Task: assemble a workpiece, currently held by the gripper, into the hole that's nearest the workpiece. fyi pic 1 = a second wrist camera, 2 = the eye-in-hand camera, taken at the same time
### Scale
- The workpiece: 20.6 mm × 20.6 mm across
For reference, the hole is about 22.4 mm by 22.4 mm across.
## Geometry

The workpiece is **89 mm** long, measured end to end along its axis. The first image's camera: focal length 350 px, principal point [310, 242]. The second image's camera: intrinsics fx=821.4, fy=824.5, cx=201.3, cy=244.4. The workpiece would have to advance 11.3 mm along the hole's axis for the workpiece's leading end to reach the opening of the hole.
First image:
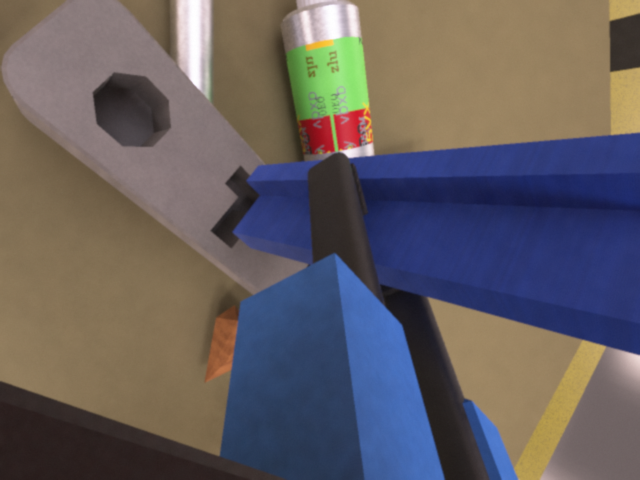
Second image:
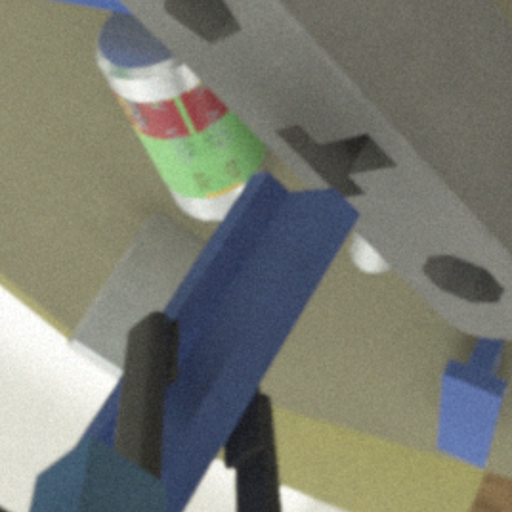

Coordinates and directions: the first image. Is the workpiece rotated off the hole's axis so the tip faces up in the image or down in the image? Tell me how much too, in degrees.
4° down

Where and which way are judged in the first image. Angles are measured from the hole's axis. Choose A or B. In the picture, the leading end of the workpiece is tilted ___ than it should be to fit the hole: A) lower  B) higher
A

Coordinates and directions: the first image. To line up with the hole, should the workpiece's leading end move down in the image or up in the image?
down

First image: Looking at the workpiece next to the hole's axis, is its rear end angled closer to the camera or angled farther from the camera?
farther

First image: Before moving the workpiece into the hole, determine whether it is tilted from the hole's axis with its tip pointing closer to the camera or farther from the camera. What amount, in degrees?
2° closer

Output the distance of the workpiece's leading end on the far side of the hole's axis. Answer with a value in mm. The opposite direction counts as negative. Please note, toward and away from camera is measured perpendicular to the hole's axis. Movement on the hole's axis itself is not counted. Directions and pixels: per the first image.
0.6

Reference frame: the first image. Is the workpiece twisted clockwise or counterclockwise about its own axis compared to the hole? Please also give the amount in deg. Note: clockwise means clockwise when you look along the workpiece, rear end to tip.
0°

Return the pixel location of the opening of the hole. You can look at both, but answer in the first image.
[242, 213]

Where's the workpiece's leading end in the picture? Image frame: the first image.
[261, 213]

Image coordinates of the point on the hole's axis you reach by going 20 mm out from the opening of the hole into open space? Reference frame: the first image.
[272, 222]

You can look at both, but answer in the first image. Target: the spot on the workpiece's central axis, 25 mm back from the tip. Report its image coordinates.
[312, 219]

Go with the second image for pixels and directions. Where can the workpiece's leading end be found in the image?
[314, 203]

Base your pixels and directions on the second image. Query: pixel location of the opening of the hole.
[343, 158]

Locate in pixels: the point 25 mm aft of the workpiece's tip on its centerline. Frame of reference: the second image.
[250, 306]

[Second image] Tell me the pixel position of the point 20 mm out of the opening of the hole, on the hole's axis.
[299, 236]

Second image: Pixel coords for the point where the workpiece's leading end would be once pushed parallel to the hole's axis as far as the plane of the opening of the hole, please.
[339, 159]

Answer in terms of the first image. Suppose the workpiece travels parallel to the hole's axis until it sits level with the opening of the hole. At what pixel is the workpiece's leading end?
[245, 209]

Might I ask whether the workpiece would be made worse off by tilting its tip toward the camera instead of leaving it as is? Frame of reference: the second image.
Yes

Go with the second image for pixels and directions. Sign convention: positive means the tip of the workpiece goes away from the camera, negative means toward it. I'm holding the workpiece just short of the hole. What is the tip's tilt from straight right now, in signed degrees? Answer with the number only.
-4
